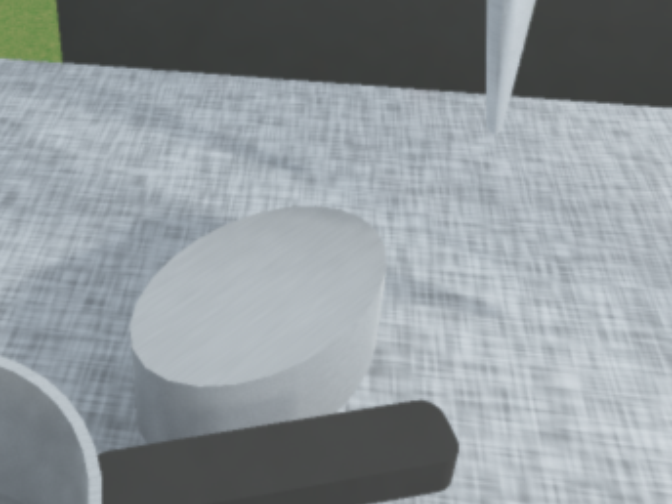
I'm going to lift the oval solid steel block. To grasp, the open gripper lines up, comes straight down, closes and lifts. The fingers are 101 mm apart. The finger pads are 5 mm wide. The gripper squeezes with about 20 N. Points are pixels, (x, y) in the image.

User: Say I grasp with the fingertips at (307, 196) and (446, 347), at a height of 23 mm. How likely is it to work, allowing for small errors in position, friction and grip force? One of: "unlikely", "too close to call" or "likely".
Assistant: unlikely
